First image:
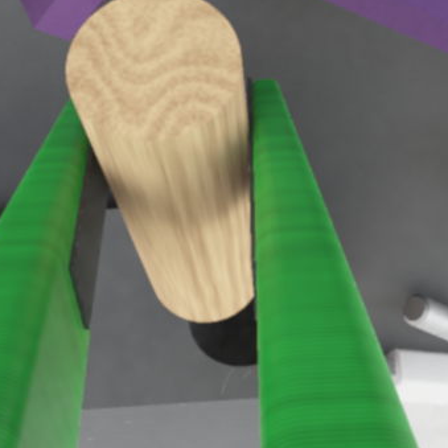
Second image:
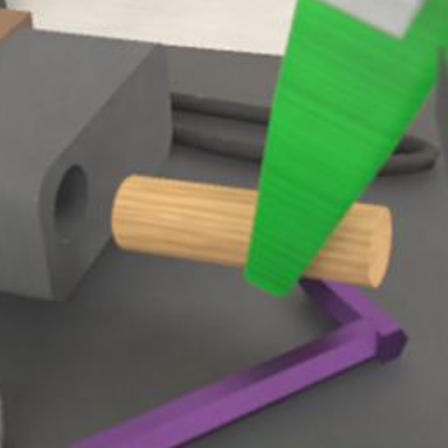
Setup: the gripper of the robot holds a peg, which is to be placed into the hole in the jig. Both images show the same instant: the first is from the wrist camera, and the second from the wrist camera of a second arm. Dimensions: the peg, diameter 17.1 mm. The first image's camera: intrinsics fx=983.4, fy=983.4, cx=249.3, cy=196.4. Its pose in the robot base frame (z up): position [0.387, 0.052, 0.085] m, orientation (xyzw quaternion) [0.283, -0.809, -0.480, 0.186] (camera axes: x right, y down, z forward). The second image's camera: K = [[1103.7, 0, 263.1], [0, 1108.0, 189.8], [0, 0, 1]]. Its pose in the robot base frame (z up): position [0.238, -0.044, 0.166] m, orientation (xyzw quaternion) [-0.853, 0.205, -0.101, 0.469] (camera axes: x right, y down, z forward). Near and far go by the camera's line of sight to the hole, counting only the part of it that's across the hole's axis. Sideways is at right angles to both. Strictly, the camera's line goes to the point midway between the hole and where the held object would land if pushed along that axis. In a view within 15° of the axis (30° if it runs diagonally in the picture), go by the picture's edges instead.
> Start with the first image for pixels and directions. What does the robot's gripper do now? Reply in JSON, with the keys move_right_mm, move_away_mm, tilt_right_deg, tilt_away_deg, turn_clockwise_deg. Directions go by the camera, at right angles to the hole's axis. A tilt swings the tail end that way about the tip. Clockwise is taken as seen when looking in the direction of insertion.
{"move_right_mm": 2.7, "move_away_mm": -4.0, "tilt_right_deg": -3, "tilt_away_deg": 6, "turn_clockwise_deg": 0}

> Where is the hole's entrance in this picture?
(242, 313)

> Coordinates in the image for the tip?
(206, 267)

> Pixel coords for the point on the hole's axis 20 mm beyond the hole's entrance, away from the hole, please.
(224, 264)

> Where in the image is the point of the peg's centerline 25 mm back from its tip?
(189, 204)

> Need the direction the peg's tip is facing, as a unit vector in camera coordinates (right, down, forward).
[0.04, 0.40, 0.92]

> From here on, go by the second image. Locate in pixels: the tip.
(130, 212)

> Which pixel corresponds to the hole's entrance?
(71, 203)

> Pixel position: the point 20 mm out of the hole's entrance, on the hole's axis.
(152, 215)

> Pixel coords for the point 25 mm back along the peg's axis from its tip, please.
(229, 226)

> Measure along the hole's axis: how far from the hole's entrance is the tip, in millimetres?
12.8 mm

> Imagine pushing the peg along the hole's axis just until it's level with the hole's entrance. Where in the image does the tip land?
(79, 204)

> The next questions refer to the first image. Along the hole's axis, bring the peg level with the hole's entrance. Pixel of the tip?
(219, 298)

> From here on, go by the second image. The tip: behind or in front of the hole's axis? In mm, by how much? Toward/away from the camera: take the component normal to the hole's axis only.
4.8 mm behind

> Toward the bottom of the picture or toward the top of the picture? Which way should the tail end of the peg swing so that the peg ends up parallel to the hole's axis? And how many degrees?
0.8° down
